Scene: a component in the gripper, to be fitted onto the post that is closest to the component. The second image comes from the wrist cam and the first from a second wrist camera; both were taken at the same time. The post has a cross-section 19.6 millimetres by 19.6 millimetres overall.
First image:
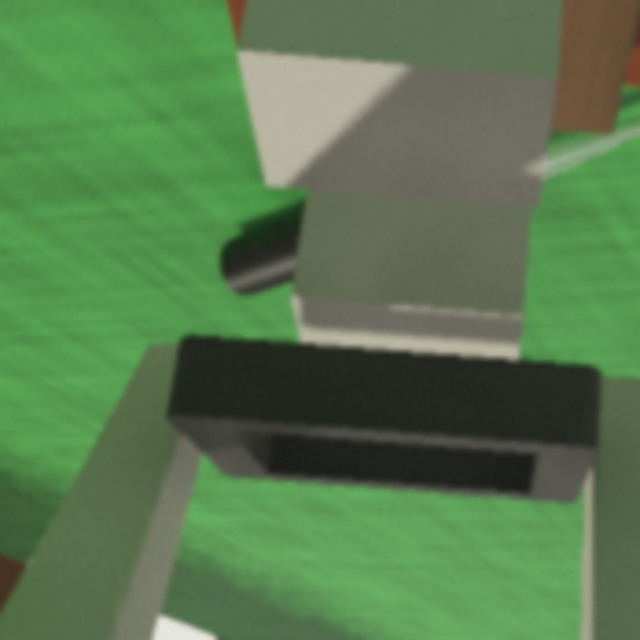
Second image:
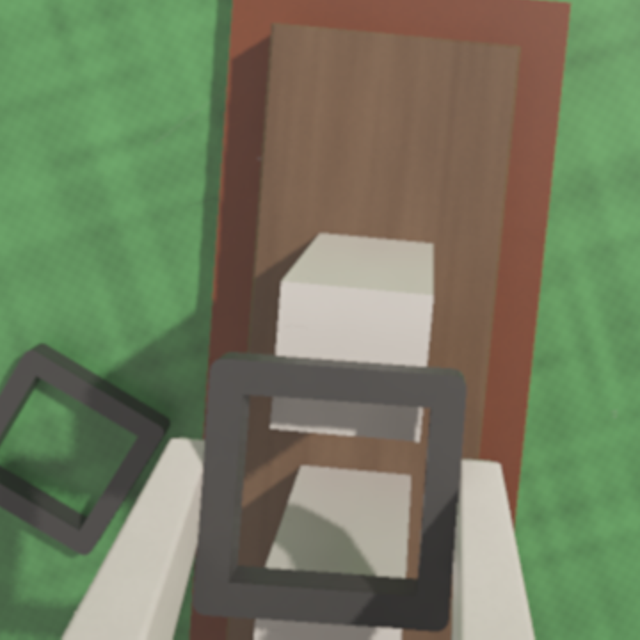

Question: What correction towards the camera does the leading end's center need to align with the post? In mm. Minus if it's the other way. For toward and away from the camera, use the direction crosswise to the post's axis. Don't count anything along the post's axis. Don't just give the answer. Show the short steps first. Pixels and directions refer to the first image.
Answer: The first image: leading end at [400, 389], post at [409, 344]
The second image: leading end at [334, 482], post at [351, 362]
Let g be the gap along the axis, d the offset away from the first image's camera, and s the offset to the right in the first image
s ≈ -0.3 mm
In the first image it looks 3.5 mm out along the axis: 0.95 g + 0.32 d = 3.5
In the second image it looks 14.6 mm out along the axis: 0.27 g - 0.95 d + 0.14 s = 14.6
Solving: g = 8.1 mm, d = -13.1 mm
Answer: -13.1
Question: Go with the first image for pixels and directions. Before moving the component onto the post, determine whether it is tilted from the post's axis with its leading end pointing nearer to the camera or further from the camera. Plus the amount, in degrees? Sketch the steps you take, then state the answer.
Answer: Leading end at [400, 389]
10 mm back along its center line: [386, 521]
If it were straight, that would be at [385, 518]
The difference has a component of 3.4 px further from the camera
At about 3.04 px/mm, that's 3.4 / 3.04 = 1.1 mm
Its rear end leans asin(1.1 / 10) = 6° that way, so its leading end points nearer to the camera
Answer: Nearer, 6 degrees
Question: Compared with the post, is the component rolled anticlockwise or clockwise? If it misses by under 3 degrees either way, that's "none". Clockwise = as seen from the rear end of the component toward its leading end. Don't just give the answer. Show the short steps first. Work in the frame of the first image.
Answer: Across its leading end, its midline runs from [210, 374] to [590, 404]
Matched to the post, that would run from [209, 374] to [590, 404]
So it's rolled about 1° anticlockwise
Answer: none
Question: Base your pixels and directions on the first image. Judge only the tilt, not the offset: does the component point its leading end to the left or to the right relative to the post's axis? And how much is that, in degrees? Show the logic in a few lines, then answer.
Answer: Leading end at [400, 389]
10 mm back along its center line: [386, 521]
If it were straight, that would be at [385, 518]
The difference has a component of 0.9 px to the right
At about 13.15 px/mm, that's 0.9 / 13.15 = 0.1 mm
Its rear end leans asin(0.1 / 10) = 1° that way, so its leading end points to the left
Answer: Left, 1 degree
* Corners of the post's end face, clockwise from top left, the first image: [291, 296], [524, 315], [513, 387], [307, 370]
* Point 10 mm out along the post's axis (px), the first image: [396, 457]
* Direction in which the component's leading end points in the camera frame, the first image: [0.07, -0.90, 0.42]
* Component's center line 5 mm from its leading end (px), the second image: [330, 493]
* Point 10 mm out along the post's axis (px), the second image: [344, 384]
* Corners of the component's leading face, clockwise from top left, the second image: [220, 350], [465, 369], [447, 613], [202, 595]
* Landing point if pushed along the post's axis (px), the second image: [340, 458]
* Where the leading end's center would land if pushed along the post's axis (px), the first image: [411, 292]
